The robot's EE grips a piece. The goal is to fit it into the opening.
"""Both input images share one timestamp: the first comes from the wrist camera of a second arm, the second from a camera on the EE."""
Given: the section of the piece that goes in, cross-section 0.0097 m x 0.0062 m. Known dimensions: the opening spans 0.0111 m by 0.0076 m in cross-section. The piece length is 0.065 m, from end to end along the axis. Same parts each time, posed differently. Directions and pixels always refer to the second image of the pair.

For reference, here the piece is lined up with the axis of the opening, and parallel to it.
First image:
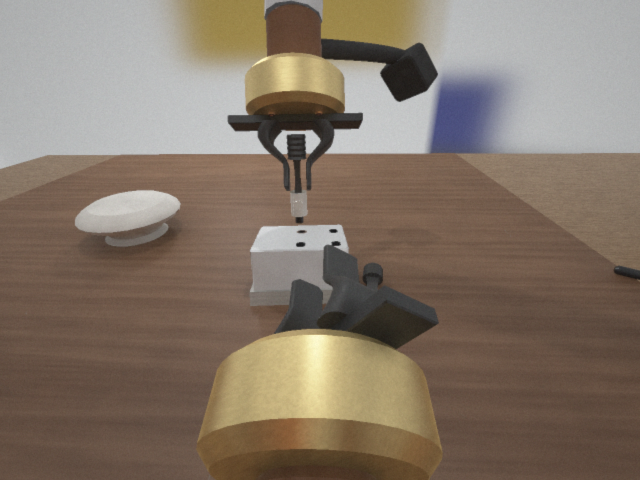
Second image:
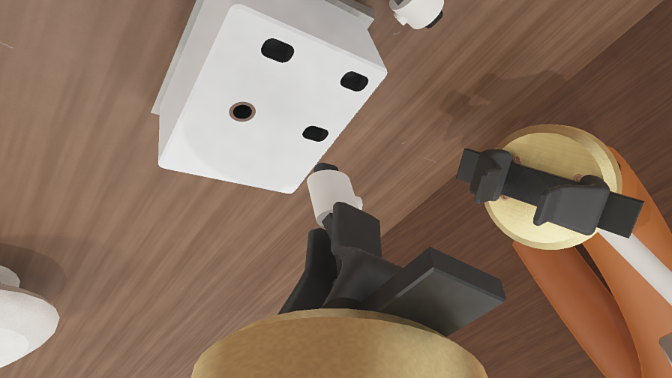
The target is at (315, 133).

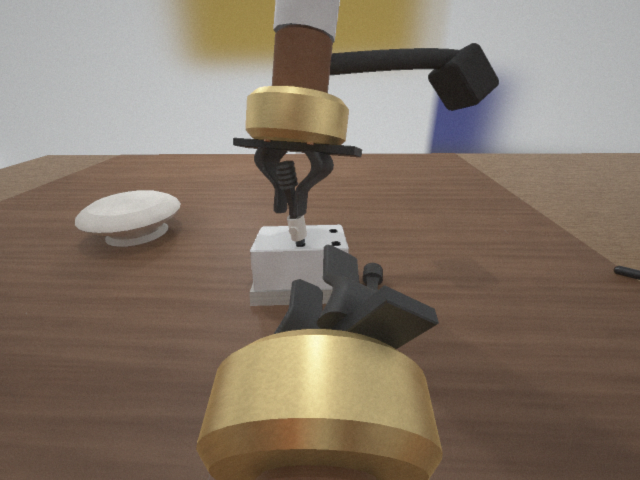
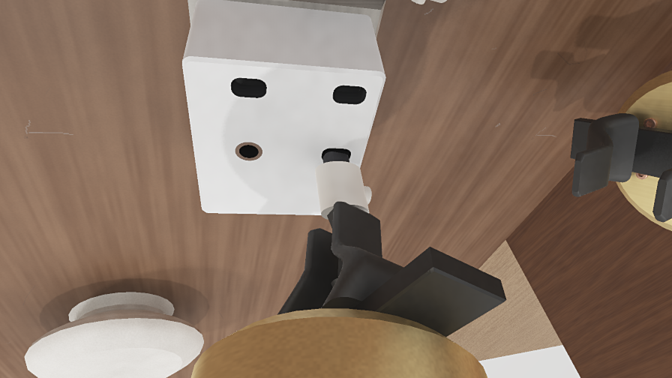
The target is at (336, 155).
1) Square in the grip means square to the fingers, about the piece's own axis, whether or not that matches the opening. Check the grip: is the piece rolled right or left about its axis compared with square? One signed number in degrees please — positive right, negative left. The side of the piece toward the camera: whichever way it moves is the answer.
-9
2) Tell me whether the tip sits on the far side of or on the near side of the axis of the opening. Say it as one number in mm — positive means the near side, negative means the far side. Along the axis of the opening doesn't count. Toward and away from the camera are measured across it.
0.1
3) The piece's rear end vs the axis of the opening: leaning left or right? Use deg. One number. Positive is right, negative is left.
3
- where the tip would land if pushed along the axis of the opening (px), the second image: (335, 155)
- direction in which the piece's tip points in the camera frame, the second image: [-0.15, -0.85, 0.51]
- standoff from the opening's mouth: 0.9 mm

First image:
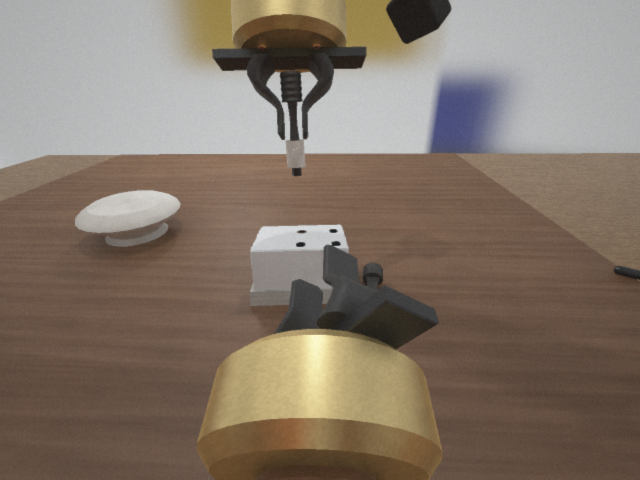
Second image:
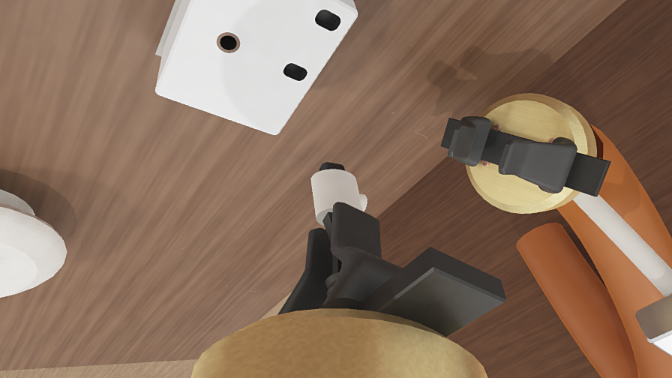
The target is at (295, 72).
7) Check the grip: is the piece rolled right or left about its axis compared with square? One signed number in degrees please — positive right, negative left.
-11
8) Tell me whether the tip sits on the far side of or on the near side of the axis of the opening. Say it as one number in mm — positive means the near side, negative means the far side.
-6.3
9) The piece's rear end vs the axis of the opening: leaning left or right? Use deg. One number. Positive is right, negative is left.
-1
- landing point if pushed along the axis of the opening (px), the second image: (314, 80)
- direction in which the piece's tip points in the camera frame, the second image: [-0.14, -0.76, 0.63]
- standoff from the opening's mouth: 57.3 mm

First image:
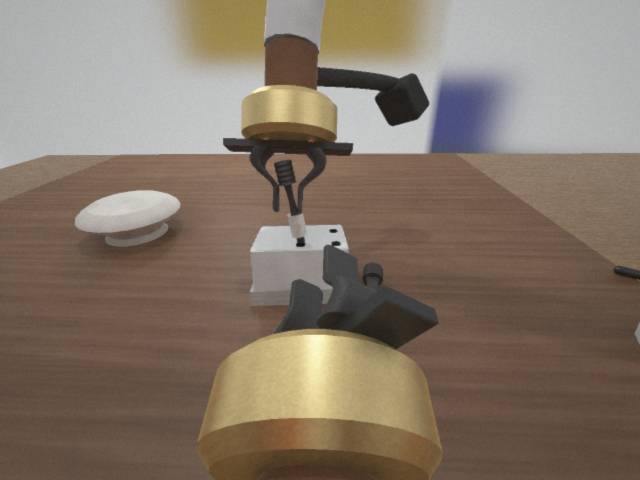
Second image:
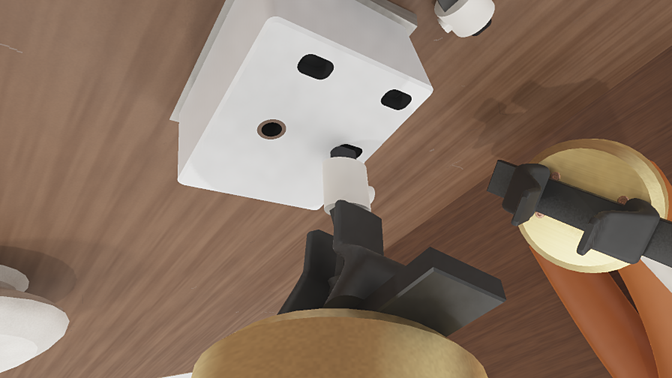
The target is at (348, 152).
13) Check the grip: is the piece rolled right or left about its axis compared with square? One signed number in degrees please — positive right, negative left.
0
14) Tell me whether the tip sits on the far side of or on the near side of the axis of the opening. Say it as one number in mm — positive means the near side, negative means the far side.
2.5
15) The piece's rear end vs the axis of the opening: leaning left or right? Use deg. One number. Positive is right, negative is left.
-8
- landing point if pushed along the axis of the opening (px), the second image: (342, 149)
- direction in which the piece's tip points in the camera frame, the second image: [-0.07, -0.88, 0.47]
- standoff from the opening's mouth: 1.3 mm

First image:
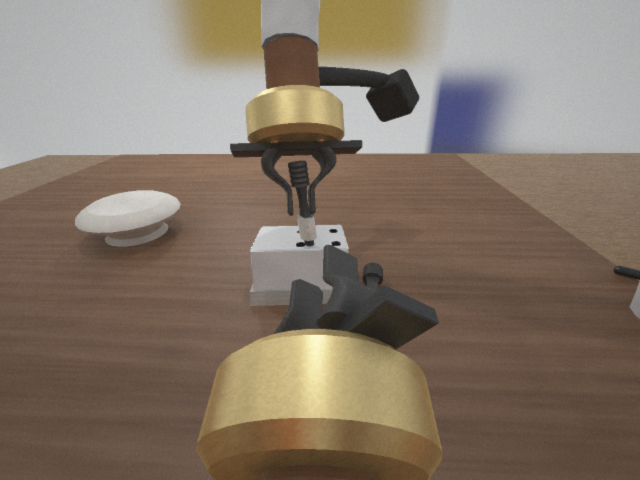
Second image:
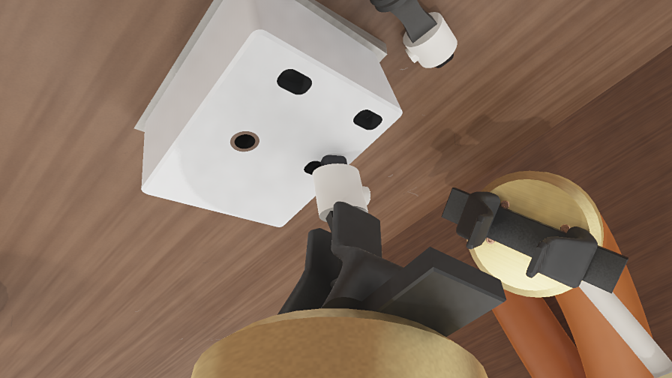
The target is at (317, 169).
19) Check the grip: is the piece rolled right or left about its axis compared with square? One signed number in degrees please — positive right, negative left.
-15
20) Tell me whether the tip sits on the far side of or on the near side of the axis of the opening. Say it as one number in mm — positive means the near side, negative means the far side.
3.4
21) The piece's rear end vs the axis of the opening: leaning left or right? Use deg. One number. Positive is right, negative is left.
-5
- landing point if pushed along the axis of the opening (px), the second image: (333, 159)
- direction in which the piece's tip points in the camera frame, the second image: [-0.16, -0.83, 0.54]
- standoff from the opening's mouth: 0.6 mm
